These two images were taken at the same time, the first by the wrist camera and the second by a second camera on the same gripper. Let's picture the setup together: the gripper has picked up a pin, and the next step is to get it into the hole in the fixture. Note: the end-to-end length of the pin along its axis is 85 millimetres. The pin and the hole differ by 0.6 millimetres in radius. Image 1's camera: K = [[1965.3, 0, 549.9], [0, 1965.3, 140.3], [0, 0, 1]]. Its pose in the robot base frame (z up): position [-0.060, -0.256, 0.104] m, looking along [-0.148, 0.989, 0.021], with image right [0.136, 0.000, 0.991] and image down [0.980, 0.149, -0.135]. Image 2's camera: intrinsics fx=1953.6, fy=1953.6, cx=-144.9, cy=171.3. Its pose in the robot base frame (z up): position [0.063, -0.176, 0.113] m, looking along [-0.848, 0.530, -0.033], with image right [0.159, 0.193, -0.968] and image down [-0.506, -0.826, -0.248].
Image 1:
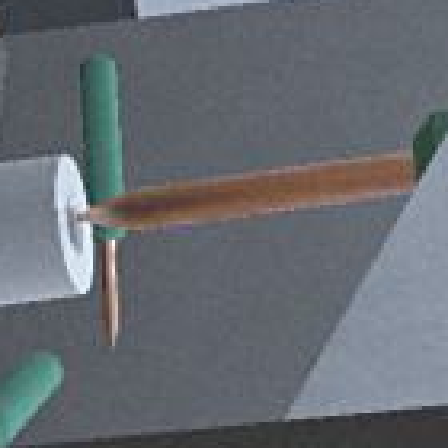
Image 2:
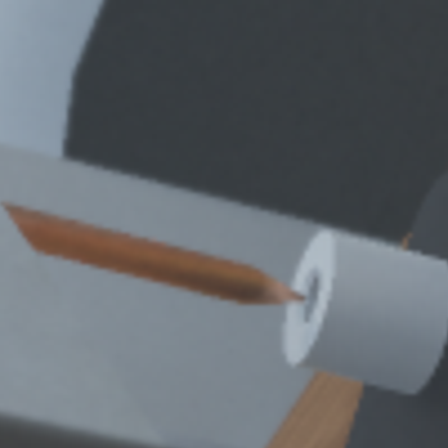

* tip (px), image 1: (75, 218)
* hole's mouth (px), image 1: (74, 224)
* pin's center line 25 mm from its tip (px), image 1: (359, 179)
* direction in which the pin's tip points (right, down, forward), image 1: [-0.99, 0.14, -0.02]
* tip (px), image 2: (305, 299)
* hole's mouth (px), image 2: (308, 297)
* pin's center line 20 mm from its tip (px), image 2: (88, 244)
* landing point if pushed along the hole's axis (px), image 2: (306, 300)
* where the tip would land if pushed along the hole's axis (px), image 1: (74, 218)
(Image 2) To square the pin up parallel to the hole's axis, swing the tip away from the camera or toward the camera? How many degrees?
0°
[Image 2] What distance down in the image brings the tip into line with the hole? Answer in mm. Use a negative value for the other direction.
0
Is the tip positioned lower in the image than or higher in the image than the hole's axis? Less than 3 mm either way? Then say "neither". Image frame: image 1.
neither
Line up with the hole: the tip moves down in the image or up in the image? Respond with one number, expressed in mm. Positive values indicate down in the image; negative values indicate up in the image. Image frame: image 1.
1
